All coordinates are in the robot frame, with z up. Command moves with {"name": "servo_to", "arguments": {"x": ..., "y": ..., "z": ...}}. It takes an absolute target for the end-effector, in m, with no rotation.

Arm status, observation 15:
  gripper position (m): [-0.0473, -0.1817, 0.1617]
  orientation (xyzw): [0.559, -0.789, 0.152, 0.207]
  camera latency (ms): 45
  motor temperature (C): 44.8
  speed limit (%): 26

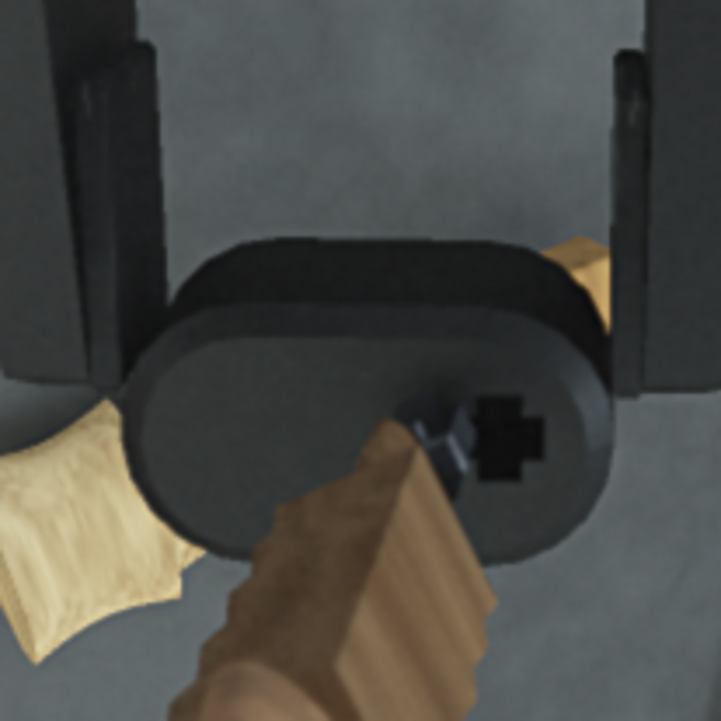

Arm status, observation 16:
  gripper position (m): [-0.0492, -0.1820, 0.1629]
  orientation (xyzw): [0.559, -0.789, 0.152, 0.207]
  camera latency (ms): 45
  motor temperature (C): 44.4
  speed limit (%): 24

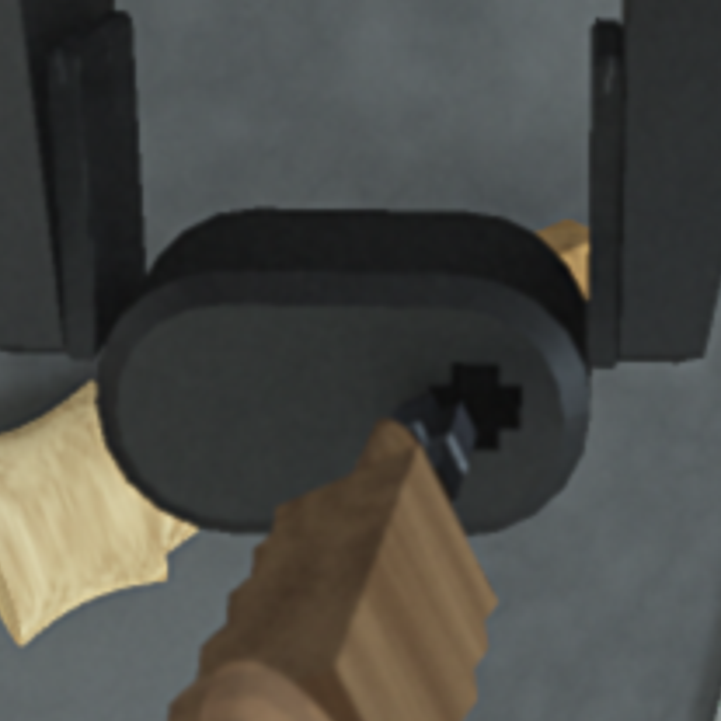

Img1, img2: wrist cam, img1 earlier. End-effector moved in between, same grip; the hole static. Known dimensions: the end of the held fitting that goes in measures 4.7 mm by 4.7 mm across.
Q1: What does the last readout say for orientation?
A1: [0.559, -0.789, 0.152, 0.207]

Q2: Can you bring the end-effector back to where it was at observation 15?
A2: {"name": "servo_to", "arguments": {"x": -0.0473, "y": -0.1817, "z": 0.1617}}

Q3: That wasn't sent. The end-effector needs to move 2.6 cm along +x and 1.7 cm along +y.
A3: {"name": "servo_to", "arguments": {"x": -0.0232, "y": -0.1650, "z": 0.1629}}
